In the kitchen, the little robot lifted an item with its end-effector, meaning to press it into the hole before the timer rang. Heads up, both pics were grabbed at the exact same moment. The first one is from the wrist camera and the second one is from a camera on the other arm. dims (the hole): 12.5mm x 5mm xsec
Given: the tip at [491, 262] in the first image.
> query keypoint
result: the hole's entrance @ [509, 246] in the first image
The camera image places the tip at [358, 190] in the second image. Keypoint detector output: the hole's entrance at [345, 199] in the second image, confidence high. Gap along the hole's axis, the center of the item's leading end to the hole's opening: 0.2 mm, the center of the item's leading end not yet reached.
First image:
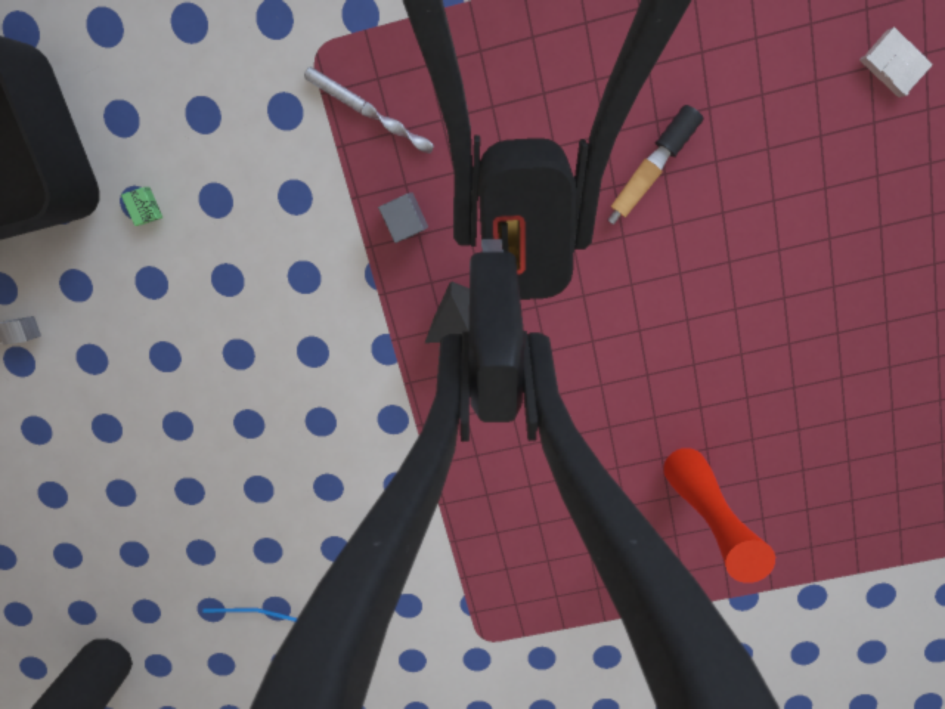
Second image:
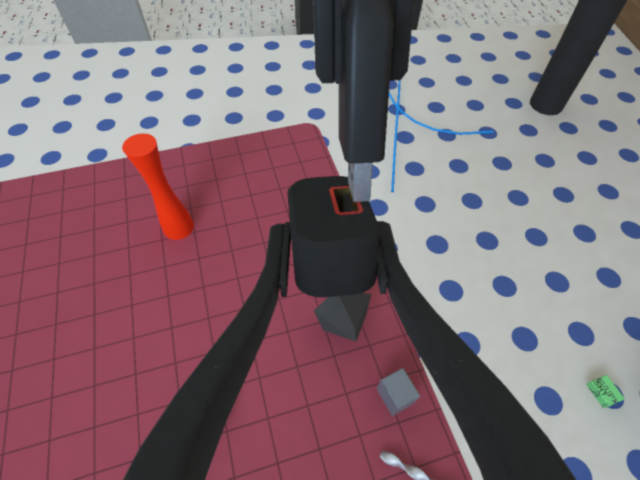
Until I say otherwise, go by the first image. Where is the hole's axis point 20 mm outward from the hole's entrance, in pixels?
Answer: [513, 291]

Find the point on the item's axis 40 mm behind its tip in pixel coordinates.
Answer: [496, 369]

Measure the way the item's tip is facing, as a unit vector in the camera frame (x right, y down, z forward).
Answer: [0.00, -0.60, 0.80]

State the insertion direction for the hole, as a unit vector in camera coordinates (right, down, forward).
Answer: [0.00, -0.60, 0.80]

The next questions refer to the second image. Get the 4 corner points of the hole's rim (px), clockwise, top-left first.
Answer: [332, 189], [350, 187], [359, 211], [339, 212]

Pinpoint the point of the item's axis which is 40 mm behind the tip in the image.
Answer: [364, 24]

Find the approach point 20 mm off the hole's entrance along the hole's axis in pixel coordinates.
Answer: [346, 124]

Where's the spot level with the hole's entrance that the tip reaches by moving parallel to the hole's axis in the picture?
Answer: [358, 191]

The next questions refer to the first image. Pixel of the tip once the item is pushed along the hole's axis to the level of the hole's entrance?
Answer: [491, 262]

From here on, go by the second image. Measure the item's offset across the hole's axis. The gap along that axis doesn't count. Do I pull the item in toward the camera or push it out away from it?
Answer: Pull it in toward the camera, 5 mm.

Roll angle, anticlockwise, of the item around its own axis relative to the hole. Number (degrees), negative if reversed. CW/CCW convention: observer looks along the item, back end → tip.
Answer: -3

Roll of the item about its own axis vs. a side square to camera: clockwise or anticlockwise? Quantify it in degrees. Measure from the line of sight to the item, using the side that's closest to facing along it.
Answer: Anticlockwise, 9°

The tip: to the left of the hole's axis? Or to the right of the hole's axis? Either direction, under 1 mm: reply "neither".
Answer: Right

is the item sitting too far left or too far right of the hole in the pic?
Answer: too far right

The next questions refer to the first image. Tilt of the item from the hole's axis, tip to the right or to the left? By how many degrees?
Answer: 0°

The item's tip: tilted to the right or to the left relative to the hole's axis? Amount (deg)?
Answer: 0°
